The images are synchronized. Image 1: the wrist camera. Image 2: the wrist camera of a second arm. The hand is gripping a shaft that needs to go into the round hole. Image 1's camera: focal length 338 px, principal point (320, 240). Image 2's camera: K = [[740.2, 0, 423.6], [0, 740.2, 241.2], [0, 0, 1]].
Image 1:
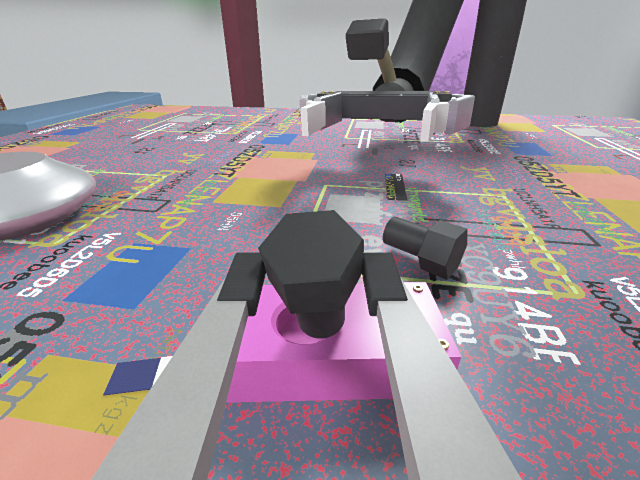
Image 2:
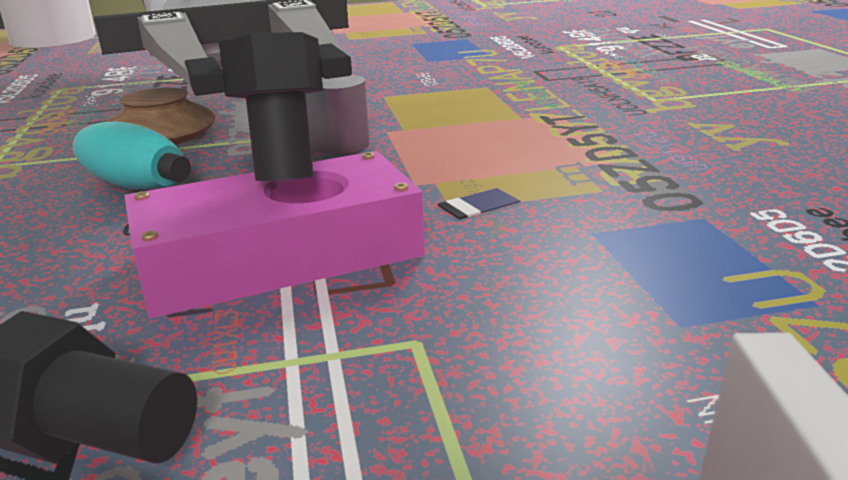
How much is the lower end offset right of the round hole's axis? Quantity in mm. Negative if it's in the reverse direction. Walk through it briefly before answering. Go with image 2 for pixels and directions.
Lower end at (284, 178), round hole at (306, 186)
Gap along the axis ≈ 3.4 mm
Pushed straight in, it lands at (285, 187)
Its miss has a component of 20.5 px left
Scale that way ≈ 2.9 px/mm
Offset = 20.5 / 2.9 = 7.1 mm
So: -7.1
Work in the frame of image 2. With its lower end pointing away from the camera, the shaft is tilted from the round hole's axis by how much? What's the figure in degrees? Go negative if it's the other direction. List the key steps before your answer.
If it were straight, the shaft would be seen about 69° from end-on
It's seen about 88° from end-on
Its top leans 88 - 69 = 19° away from the camera, so its lower end points toward the camera
So: -19
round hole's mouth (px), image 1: (305, 317)
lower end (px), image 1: (321, 316)
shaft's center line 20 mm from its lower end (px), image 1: (317, 289)
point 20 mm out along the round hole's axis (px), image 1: (304, 280)
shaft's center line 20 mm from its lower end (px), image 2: (278, 120)
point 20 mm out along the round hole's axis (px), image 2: (300, 131)
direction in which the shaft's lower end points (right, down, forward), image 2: [0.08, 0.99, 0.14]
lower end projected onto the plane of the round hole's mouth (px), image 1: (321, 321)
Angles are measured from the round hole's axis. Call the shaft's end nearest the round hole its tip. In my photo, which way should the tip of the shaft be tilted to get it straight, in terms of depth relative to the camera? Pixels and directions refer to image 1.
Toward the camera
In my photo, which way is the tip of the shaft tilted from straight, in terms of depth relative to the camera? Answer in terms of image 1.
Away from the camera
